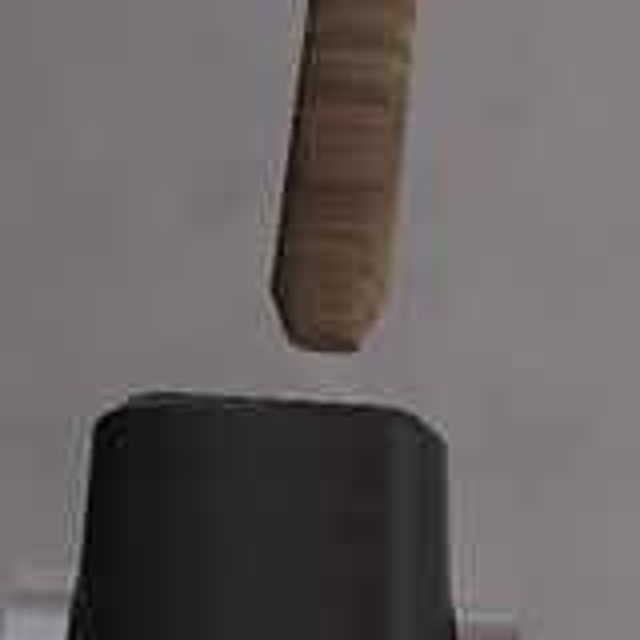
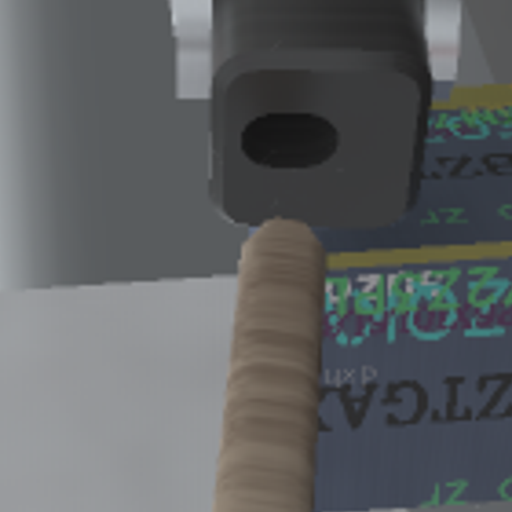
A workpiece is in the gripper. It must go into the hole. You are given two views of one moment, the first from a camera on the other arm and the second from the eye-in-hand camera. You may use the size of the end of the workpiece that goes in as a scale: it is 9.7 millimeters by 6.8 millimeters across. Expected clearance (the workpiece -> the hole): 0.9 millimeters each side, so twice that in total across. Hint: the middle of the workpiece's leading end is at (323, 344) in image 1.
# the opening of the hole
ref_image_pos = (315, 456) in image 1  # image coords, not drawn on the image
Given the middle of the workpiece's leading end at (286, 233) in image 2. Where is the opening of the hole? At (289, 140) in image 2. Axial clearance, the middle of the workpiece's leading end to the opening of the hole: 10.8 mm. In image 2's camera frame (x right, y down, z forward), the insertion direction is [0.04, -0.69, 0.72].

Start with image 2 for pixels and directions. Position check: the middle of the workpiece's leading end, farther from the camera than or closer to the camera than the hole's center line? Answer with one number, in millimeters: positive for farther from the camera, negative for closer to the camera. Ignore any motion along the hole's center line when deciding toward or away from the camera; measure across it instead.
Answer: 4
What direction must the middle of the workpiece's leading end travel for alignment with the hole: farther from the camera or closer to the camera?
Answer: Closer
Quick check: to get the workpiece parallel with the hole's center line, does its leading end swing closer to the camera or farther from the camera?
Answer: Closer
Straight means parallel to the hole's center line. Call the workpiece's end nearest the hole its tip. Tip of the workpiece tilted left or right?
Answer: Right
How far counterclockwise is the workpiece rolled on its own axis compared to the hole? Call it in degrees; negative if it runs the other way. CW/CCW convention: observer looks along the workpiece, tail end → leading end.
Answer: -5.8
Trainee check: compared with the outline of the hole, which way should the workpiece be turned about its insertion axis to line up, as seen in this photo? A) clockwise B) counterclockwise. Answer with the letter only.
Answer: B
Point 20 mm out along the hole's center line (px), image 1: (321, 214)
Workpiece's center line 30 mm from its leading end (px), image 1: (360, 18)
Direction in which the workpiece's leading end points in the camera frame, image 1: [-0.17, 0.83, -0.54]
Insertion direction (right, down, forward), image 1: [-0.08, 0.79, -0.60]
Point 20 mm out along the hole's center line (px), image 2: (295, 262)
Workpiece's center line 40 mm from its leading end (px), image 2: (263, 500)
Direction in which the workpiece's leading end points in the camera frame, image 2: [0.13, -0.64, 0.76]
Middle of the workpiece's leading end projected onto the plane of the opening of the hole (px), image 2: (283, 169)
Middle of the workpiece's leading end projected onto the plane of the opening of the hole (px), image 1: (320, 477)
